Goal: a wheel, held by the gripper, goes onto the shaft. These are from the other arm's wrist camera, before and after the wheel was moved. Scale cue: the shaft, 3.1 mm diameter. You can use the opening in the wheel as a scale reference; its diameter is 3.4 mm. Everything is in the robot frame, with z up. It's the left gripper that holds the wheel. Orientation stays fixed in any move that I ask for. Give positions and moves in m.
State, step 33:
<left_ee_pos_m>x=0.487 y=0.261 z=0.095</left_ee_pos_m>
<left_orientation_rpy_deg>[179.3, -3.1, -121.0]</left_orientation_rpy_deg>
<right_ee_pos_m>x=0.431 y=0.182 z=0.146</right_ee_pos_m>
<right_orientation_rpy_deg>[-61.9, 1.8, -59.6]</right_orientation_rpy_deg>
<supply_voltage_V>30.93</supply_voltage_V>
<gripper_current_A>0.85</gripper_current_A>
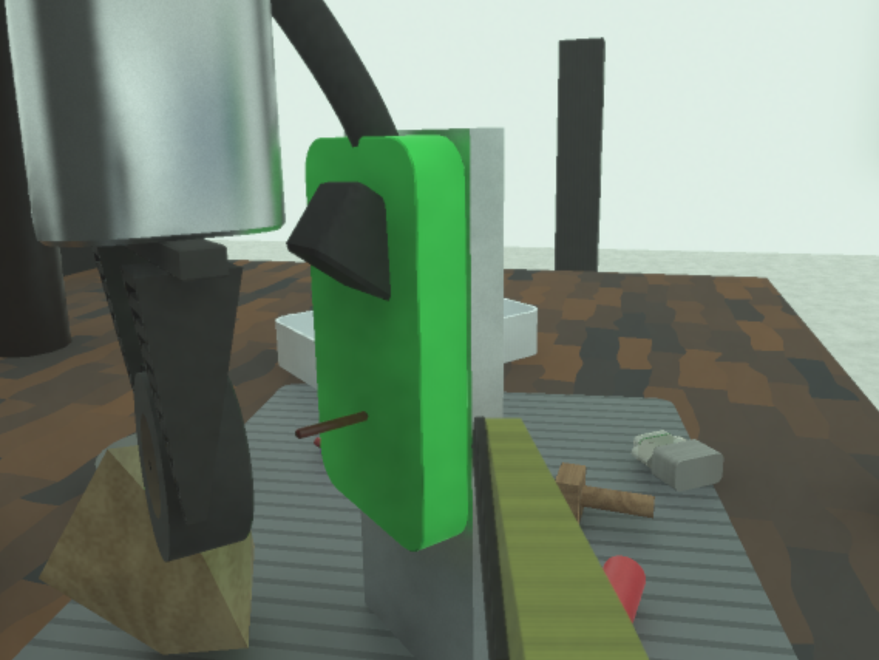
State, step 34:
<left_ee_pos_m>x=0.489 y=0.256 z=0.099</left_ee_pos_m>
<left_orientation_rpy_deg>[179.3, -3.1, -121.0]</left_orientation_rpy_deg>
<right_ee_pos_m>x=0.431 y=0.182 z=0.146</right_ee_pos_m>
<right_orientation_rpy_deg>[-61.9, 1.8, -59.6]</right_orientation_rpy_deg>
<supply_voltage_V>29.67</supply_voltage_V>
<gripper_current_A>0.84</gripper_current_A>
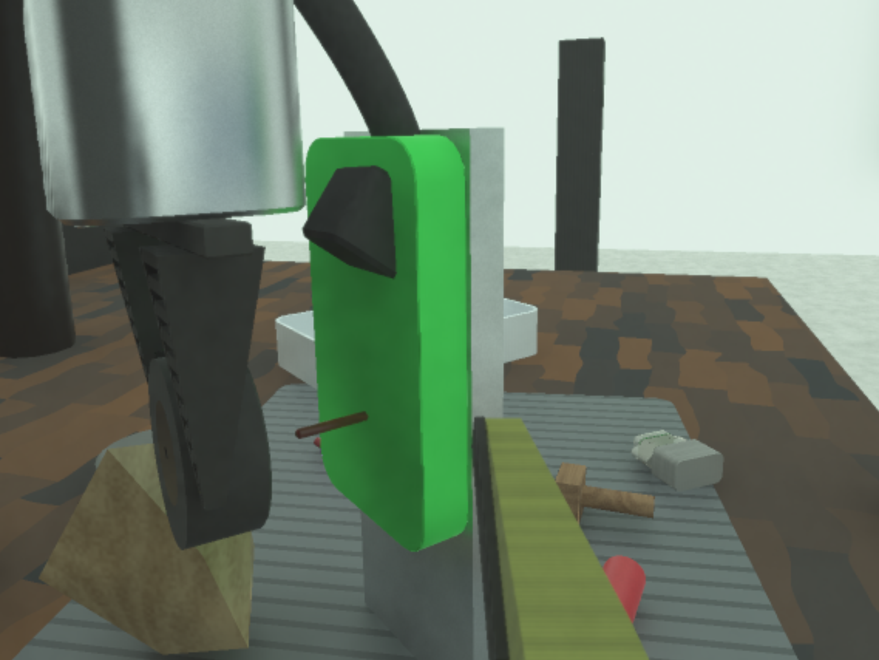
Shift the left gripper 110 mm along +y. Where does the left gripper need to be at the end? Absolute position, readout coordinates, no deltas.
x=0.489 y=0.366 z=0.099

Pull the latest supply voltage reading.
29.67 V

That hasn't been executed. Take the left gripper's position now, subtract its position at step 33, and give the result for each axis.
x=0.002 y=-0.005 z=0.004
